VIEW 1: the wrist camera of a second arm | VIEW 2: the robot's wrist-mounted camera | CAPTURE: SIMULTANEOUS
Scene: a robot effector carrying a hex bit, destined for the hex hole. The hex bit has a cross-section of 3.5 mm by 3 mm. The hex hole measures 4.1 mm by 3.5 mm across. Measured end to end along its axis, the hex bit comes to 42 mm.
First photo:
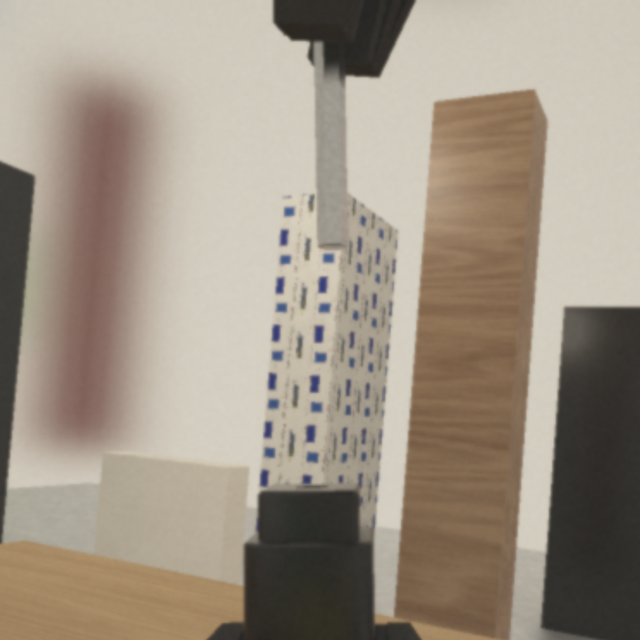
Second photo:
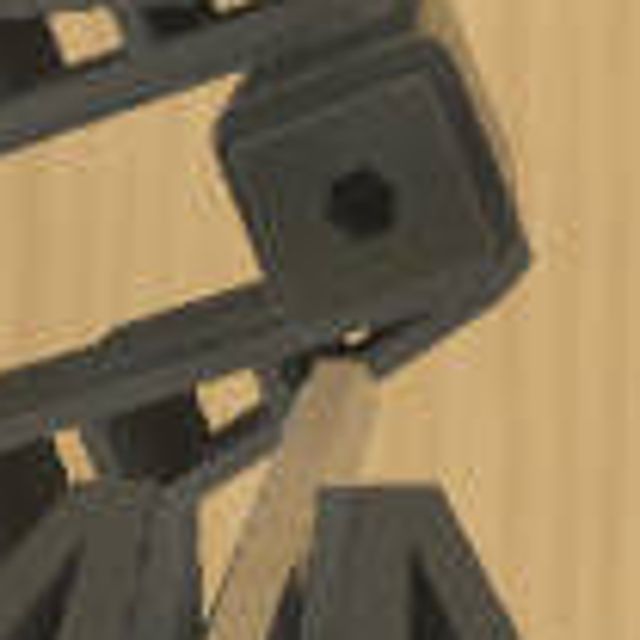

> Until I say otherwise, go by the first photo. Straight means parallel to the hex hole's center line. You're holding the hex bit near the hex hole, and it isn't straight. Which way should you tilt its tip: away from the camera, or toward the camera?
toward
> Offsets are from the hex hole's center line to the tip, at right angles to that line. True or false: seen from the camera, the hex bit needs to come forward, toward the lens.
False
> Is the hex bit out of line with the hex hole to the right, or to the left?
right
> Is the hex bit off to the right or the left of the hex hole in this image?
The right
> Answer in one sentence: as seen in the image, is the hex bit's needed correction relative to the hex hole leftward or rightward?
Its needed correction is leftward.
